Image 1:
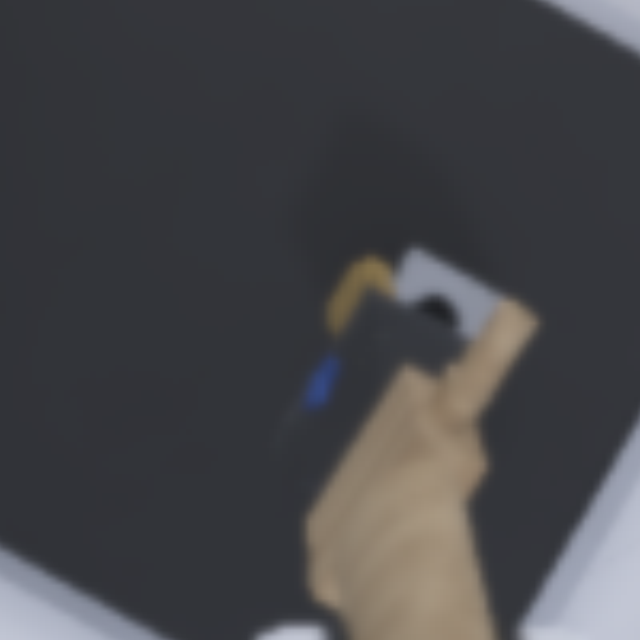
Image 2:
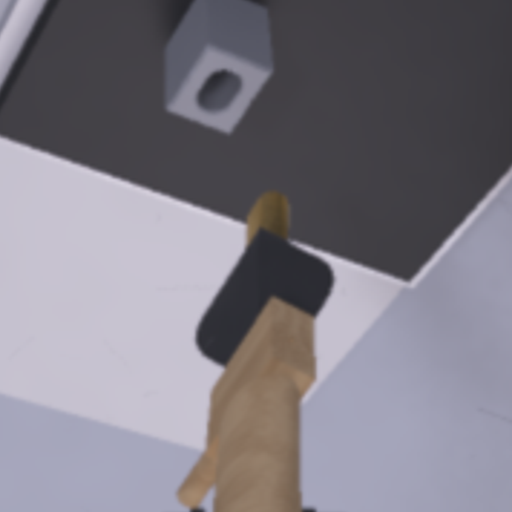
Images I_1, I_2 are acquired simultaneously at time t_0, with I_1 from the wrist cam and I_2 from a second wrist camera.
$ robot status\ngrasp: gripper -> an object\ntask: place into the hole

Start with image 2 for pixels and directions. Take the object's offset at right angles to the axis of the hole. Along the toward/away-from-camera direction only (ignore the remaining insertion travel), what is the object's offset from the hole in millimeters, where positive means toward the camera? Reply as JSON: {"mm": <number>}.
{"mm": -4.1}
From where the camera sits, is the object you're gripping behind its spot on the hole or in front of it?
Behind
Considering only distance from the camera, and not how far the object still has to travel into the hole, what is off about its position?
It is too far from the camera
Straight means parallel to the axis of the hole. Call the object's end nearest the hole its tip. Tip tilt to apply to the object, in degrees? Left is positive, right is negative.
+3.5°
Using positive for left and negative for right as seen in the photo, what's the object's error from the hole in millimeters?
-4.9 mm
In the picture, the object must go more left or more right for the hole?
More left
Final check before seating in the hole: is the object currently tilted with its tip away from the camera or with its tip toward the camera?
It is tilted with its tip 18.0° away from the camera.
